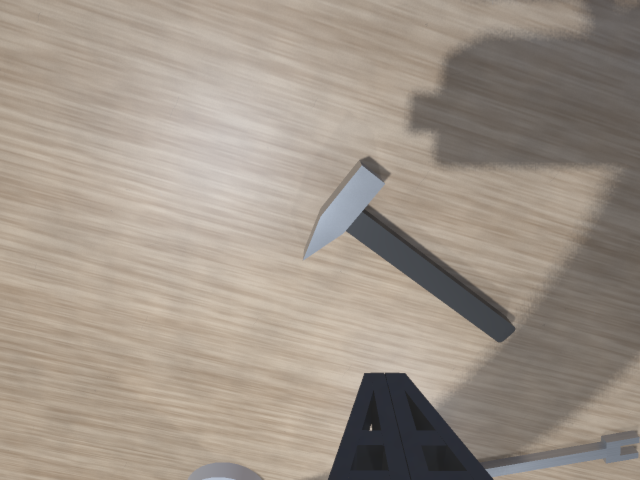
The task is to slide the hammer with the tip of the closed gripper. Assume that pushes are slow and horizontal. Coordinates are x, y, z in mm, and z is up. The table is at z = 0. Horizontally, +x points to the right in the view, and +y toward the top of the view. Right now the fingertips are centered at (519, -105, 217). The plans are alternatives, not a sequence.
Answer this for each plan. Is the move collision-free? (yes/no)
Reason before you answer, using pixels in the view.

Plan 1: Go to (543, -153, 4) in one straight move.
Path of the gripper's tip: (383, 388) to (370, 243)
Height above the table: 217 mm to 4 mm
After 208 mm, a finger hits the hammer at (375, 240).
Answer: no

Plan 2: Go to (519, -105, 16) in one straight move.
Path of the gripper's tip: (383, 388) to (342, 188)
Height above the table: 217 mm to 16 mm
After 196 mm, a finger hits the hammer at (349, 197).
Answer: no

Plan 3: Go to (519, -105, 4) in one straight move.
Path of the gripper's tip: (383, 388) to (341, 184)
Height above the table: 217 mm to 4 mm
After 196 mm, a finger hits the hammer at (349, 197).
Answer: no
